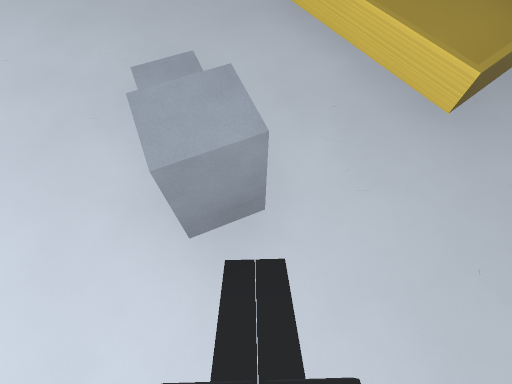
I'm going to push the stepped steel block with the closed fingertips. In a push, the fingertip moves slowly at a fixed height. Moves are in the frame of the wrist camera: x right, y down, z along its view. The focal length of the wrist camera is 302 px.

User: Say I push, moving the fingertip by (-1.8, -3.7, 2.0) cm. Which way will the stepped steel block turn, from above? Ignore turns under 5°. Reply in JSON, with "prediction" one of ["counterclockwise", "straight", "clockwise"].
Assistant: {"prediction": "straight"}
